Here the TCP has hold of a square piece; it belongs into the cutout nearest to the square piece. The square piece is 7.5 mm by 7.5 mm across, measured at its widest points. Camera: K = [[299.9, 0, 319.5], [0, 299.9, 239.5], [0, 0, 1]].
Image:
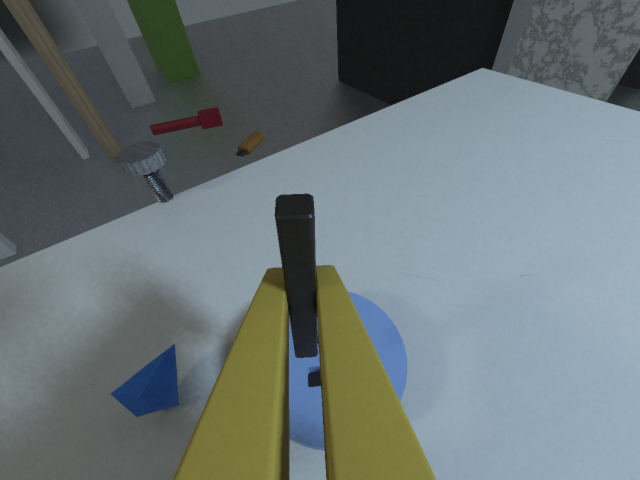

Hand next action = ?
Swing the square piece's tail end 5° to the left, pivoting on its tip. Shift the square piece 1 mm to the right. Then guide it straight in.
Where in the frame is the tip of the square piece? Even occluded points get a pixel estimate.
x=306, y=347
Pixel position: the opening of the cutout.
x=316, y=376
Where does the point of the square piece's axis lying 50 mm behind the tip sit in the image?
x=297, y=240
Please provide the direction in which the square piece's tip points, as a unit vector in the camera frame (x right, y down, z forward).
[0.00, 0.71, 0.70]
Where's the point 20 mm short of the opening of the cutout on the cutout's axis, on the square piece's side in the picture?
x=311, y=357
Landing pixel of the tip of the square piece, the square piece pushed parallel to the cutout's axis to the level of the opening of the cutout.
x=313, y=375
